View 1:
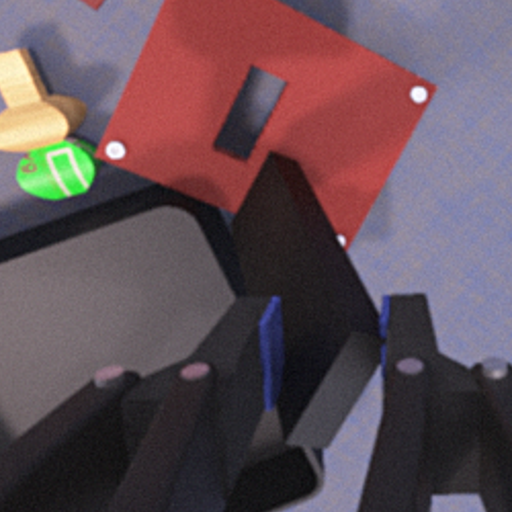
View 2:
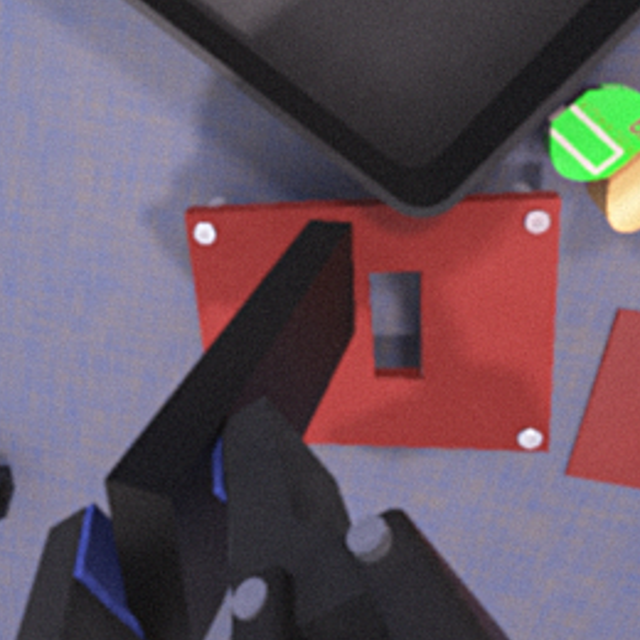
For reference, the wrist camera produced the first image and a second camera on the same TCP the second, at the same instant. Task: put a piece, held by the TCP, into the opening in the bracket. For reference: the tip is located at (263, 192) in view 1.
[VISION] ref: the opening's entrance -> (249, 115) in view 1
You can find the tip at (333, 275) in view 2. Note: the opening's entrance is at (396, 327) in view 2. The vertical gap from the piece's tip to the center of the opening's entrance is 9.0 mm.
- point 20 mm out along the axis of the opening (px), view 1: (244, 130)
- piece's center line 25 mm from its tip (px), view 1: (277, 227)
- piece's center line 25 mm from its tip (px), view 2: (303, 323)
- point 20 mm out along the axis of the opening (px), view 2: (400, 369)
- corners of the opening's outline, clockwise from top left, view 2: (369, 273), (420, 272), (423, 379), (374, 379)
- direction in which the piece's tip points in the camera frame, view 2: [0.43, -0.35, 0.83]
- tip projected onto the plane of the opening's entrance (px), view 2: (334, 260)
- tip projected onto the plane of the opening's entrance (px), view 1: (265, 183)

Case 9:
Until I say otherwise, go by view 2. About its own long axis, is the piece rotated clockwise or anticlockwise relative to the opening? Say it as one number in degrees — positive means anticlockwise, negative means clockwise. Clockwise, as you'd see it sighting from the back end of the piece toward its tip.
-1

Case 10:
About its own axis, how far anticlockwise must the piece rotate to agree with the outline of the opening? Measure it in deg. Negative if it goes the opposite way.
1

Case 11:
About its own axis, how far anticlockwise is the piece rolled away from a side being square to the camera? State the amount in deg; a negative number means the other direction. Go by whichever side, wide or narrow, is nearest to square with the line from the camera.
29

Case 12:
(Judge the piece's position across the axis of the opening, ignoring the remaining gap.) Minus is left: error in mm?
-16.1 mm

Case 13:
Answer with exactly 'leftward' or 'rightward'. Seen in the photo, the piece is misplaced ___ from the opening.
leftward

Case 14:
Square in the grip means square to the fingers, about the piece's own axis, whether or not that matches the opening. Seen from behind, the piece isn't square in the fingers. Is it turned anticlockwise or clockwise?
clockwise

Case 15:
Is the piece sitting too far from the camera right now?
No

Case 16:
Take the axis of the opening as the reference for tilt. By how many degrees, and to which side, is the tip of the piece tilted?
14° to the right

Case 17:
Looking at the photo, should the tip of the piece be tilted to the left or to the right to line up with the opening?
To the left.
